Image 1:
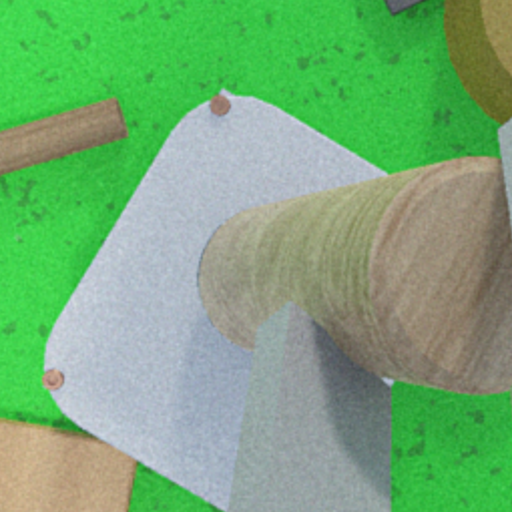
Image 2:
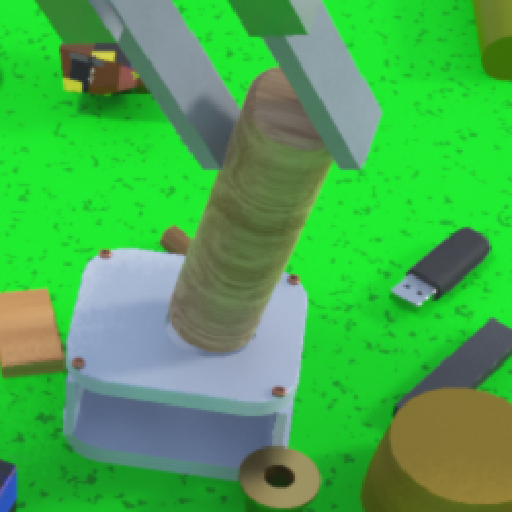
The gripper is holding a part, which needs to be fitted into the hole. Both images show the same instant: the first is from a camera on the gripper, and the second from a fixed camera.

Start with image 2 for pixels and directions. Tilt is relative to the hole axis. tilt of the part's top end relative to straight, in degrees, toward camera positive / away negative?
+13°
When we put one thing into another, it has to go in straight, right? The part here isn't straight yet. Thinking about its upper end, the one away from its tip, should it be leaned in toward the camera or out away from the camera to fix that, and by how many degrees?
Out away from the camera, 13 degrees.
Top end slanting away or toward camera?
toward
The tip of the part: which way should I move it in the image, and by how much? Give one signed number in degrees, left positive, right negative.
-9°
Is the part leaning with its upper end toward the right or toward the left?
Its upper end is leaning toward the right.
